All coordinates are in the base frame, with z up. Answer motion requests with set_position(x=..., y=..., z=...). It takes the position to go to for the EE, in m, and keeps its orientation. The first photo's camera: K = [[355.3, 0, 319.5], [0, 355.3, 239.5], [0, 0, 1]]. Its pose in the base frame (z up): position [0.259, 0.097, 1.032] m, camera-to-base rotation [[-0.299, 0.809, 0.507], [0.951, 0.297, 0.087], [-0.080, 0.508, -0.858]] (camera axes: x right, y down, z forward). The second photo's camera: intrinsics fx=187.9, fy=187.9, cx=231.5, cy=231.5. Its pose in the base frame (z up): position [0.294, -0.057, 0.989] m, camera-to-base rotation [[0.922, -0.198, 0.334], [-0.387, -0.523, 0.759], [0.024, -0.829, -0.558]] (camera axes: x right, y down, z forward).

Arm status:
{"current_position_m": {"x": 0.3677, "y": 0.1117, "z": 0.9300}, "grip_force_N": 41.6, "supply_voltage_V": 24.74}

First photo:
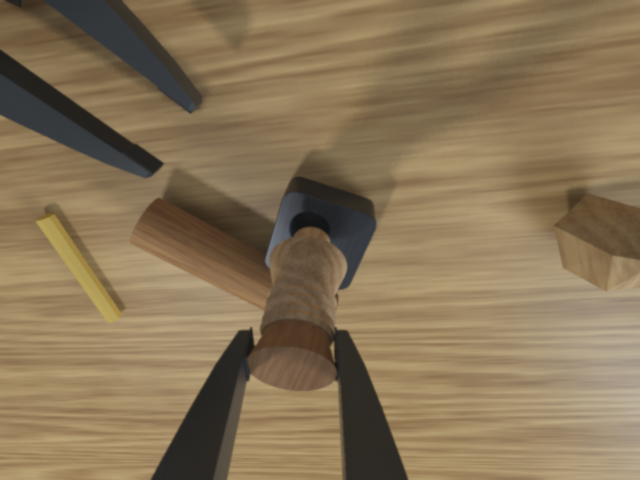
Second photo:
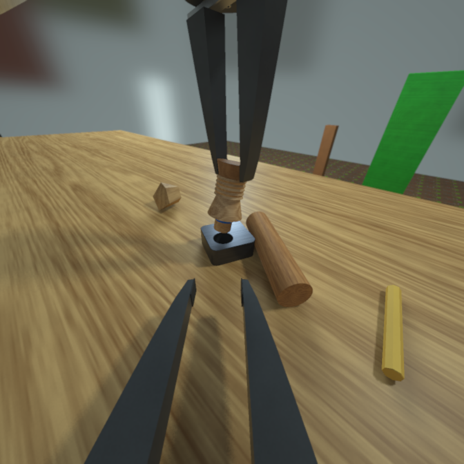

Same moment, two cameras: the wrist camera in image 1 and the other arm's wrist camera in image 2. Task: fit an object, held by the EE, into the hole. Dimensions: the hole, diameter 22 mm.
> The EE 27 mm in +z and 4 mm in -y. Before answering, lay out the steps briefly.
Now at {"x": 0.3677, "y": 0.1117, "z": 0.9300}
Move by {"x": 0.0000, "y": -0.0040, "z": 0.0270}
x: 0.3677 + 0.0000 = 0.3677
y: 0.1117 - 0.0040 = 0.1077
z: 0.9300 + 0.0270 = 0.9570
=> set_position(x=0.3677, y=0.1077, z=0.9570)
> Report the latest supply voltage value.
24.74 V
